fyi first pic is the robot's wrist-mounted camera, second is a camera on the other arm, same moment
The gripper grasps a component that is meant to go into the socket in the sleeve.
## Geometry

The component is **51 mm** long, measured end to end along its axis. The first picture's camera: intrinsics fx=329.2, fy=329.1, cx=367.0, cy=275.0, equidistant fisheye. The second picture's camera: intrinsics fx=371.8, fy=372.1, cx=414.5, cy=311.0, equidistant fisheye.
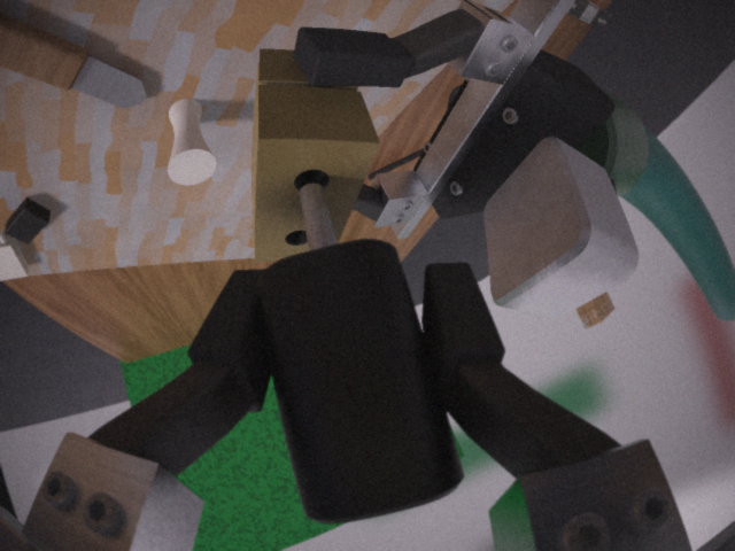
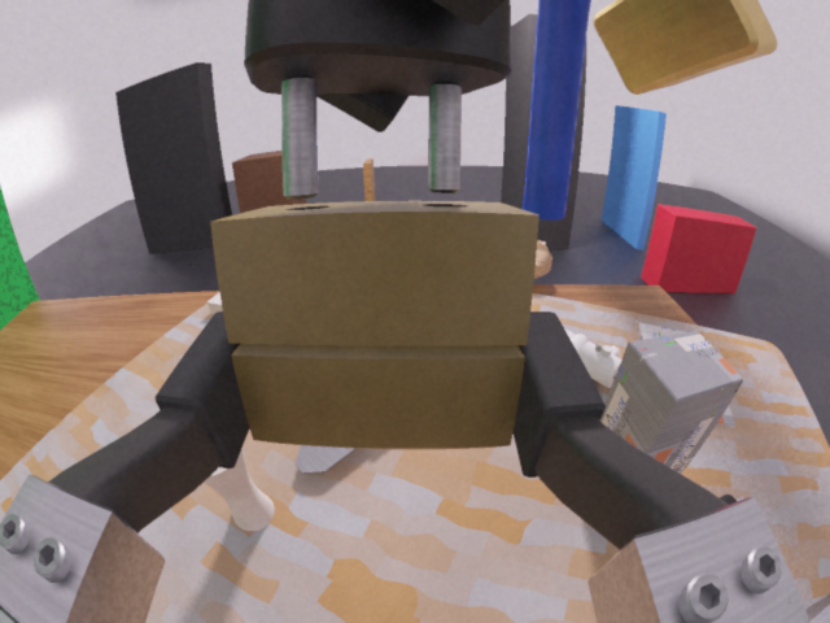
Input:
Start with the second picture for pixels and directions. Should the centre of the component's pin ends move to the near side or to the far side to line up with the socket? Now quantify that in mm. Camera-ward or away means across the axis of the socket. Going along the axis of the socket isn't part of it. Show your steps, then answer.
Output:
The second picture: tip at (375, 193), socket at (375, 205)
The first picture: tip at (319, 218), socket at (304, 212)
Let g be the gap along the axis, d the offset away from the second picture's camera, and s the offset to the right in the second picture
s ≈ 0.1 mm
In the second picture it looks 1.5 mm out along the axis: 1.0 g + 0.07 d = 1.5
In the first picture it looks 2.8 mm across the axis (right is positive): -0.99 d + 0.12 s = 2.8
Solving: g = 1.7 mm, d = -2.8 mm
Answer: 2.8 mm to the far side
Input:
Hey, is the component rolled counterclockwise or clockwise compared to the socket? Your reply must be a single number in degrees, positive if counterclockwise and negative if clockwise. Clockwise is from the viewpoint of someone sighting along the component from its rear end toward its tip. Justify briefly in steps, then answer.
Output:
Across its tip, its midline runs from (284, 199) to (457, 192)
Matched to the socket, that would run from (289, 197) to (466, 194)
So it's rolled about 19° counterclockwise
Answer: 19
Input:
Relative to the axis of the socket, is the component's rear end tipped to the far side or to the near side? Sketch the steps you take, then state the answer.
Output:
If it were straight, the component would be seen about 88° from end-on
It's seen about 86° from end-on
Its rear end leans 88 - 86 = 2° to the near side, so its tip points to the far side
Answer: near side
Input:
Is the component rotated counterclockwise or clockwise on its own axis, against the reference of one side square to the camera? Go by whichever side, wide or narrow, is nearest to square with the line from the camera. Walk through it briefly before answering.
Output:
Across its tip, its midline runs from (284, 199) to (457, 192)
Square to the camera, that would run from (287, 197) to (464, 193)
So it's rolled about 13° counterclockwise
Answer: counterclockwise
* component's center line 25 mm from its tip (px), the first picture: (346, 338)
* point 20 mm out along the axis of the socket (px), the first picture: (319, 305)
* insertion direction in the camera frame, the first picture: [-0.22, -0.89, 0.39]
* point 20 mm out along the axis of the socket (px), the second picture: (374, 64)
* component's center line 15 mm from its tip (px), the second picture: (375, 79)
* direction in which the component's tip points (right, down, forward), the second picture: [-0.01, 0.93, 0.37]
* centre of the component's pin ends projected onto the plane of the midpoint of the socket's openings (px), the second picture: (375, 207)
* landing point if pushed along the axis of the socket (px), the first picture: (318, 211)
